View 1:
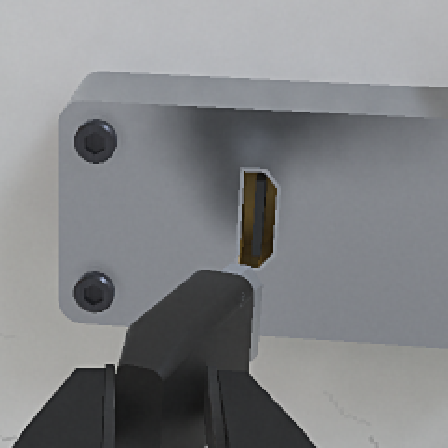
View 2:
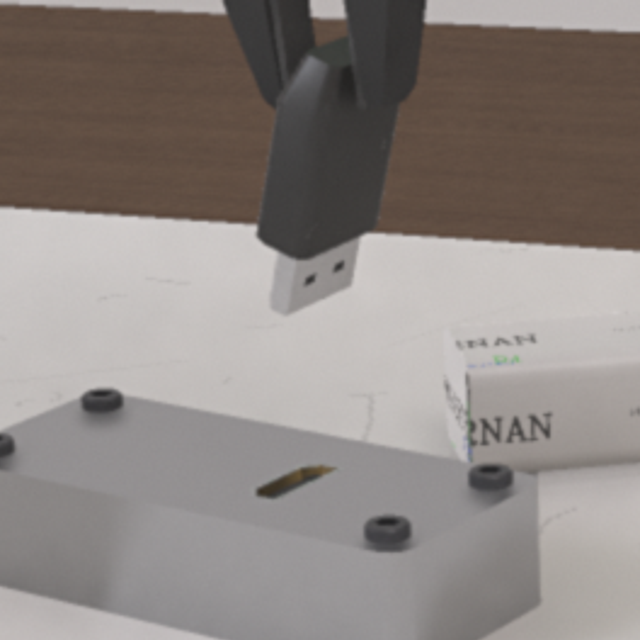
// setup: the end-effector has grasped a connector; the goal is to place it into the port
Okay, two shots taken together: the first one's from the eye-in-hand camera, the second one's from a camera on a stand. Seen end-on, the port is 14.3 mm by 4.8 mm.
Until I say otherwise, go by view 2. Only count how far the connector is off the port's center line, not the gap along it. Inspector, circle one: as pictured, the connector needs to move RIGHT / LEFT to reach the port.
Left
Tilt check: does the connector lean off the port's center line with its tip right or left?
Left
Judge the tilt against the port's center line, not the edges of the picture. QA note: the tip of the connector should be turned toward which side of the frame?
Right
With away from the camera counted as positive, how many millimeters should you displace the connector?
-4 mm
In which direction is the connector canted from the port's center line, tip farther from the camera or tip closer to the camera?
Farther
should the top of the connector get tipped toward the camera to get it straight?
no
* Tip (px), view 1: (244, 316)
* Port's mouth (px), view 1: (258, 220)
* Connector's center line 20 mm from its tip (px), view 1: (187, 370)
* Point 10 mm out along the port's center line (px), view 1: (254, 244)
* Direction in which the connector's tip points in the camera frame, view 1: [0.42, -0.37, 0.83]
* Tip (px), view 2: (305, 295)
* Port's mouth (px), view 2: (292, 481)
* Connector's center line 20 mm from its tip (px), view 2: (330, 156)
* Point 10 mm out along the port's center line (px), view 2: (288, 408)
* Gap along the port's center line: 24 mm
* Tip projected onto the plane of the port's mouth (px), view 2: (315, 471)
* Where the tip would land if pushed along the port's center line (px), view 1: (254, 251)
